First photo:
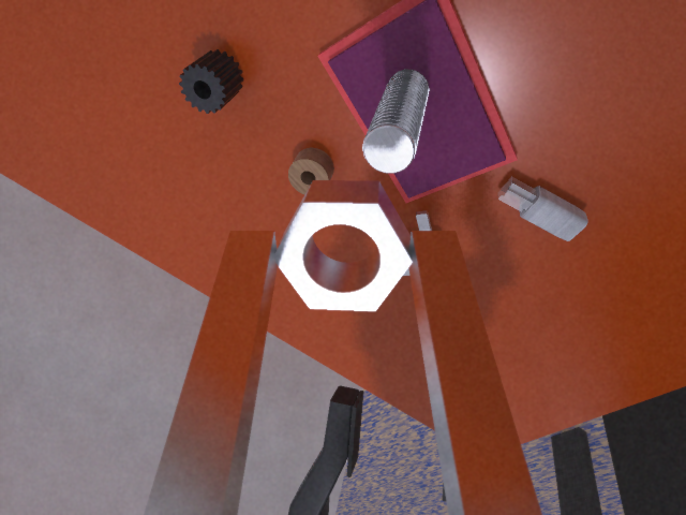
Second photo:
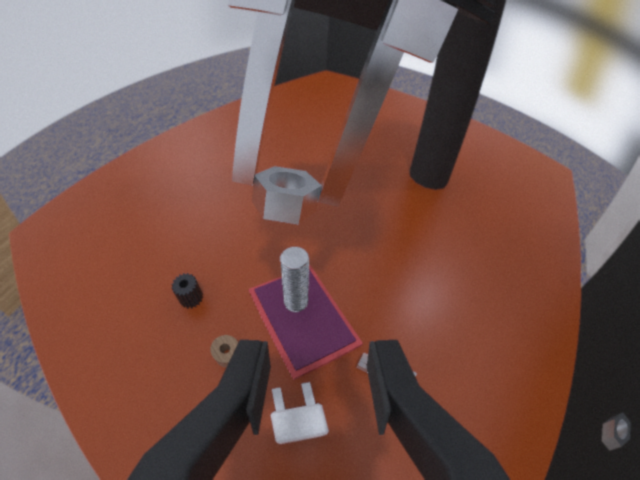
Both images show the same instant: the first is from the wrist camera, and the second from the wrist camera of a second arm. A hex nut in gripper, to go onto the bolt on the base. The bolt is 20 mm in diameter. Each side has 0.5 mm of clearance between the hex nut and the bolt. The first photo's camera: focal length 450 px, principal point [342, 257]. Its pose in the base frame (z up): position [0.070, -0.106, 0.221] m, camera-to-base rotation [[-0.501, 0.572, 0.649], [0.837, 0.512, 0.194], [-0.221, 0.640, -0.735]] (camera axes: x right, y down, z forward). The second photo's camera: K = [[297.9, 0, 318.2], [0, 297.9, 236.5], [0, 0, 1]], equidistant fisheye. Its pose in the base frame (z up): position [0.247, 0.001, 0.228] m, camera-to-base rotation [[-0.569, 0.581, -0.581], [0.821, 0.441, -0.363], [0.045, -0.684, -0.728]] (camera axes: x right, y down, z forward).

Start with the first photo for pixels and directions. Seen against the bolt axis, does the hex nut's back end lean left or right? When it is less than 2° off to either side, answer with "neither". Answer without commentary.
right

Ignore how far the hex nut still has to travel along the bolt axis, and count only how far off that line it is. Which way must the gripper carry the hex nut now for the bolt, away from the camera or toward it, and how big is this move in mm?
Toward the camera, 4 mm.

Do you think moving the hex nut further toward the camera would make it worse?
No

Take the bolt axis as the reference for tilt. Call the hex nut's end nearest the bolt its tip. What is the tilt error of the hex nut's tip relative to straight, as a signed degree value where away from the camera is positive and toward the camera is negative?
+13°

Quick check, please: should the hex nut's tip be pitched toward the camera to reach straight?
Yes

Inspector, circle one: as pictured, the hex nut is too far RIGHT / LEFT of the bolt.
Left
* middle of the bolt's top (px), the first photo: [388, 151]
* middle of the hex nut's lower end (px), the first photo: [346, 231]
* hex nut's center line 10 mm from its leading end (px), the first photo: [343, 247]
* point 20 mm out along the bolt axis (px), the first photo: [379, 178]
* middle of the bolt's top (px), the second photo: [294, 256]
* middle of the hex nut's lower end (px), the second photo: [283, 206]
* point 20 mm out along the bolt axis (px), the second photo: [294, 236]
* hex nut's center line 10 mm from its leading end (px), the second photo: [286, 191]
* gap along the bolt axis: 47 mm
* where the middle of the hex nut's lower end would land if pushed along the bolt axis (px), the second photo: [286, 259]
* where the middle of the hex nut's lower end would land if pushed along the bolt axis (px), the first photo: [373, 156]
